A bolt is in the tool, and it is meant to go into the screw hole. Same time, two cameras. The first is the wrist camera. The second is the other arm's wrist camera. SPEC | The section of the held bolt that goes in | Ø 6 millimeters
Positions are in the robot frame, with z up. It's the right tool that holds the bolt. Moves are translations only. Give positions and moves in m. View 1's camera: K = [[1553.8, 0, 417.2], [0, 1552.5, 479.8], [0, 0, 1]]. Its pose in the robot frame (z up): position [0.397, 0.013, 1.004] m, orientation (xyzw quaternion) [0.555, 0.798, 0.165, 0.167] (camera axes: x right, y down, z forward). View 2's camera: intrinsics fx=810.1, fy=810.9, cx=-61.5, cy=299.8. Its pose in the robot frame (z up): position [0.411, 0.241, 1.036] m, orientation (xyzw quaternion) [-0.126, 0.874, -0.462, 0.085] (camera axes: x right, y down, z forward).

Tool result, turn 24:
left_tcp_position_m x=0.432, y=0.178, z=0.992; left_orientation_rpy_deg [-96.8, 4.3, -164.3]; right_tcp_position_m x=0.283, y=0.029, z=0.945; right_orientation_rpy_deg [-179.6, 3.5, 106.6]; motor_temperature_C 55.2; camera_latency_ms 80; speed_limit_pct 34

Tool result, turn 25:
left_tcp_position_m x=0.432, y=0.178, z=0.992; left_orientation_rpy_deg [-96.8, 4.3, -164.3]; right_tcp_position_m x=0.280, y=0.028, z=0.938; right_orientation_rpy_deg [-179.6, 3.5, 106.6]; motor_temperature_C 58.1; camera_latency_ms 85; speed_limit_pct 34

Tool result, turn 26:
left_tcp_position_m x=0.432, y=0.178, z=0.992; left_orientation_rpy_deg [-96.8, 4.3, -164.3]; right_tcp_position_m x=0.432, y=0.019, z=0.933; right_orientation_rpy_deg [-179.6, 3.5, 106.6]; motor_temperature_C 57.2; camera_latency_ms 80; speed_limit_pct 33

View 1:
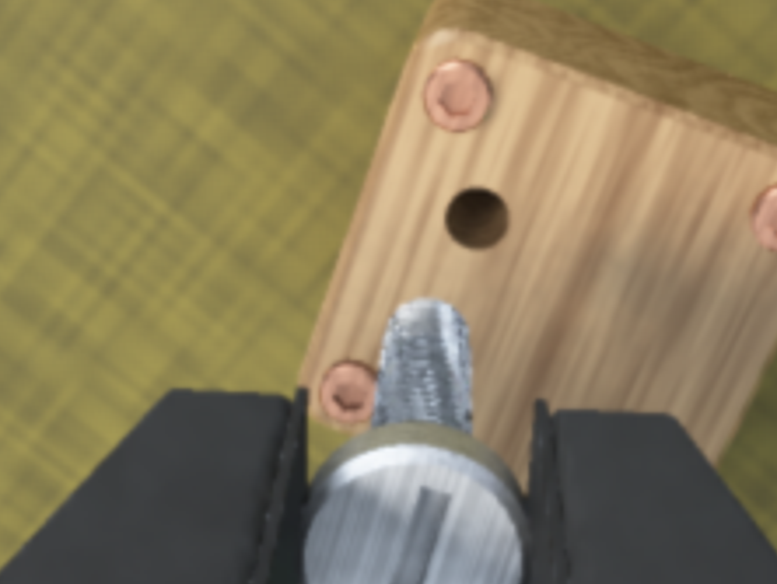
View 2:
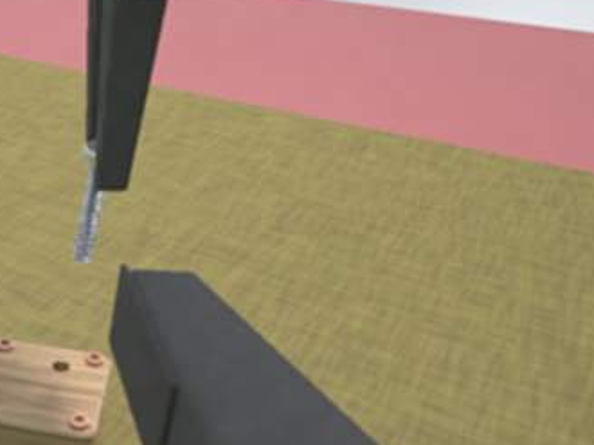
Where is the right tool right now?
x=0.432, y=0.019, z=0.933
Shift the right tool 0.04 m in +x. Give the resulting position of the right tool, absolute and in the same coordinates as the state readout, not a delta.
x=0.472, y=0.019, z=0.933
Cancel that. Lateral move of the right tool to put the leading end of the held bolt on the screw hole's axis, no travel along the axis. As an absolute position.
x=0.436, y=0.022, z=0.933
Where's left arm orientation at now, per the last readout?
[-96.8, 4.3, -164.3]
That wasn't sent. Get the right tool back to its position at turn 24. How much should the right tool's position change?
x=-0.149, y=0.010, z=0.012
